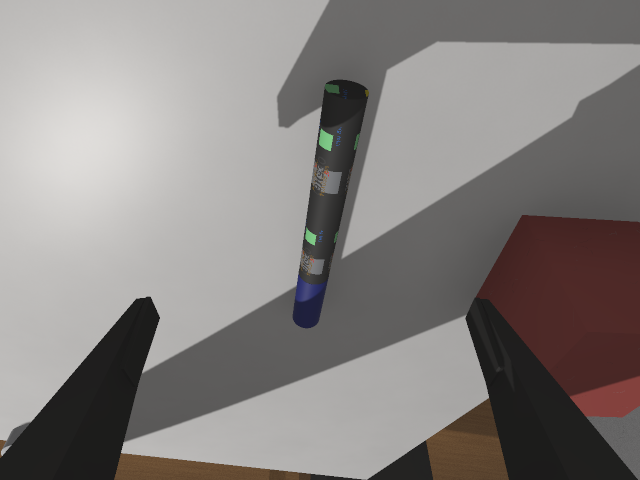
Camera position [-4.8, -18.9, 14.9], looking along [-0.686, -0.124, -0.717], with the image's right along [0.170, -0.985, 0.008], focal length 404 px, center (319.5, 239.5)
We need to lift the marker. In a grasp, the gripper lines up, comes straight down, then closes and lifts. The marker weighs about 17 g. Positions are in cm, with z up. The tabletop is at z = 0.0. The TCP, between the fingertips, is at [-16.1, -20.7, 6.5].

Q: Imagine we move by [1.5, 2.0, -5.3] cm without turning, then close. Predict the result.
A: It slips out of the fingers as they lift.

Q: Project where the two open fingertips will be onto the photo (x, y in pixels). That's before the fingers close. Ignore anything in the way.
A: [137, 172] and [403, 174]

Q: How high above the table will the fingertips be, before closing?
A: 1.2 cm

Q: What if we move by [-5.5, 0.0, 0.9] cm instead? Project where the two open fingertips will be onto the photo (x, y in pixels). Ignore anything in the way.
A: [164, 402] and [420, 401]

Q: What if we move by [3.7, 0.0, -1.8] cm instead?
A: [159, 190] and [503, 192]

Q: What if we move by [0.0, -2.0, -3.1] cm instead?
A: [230, 249] and [496, 250]

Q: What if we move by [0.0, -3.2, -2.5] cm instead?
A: [258, 264] and [528, 265]
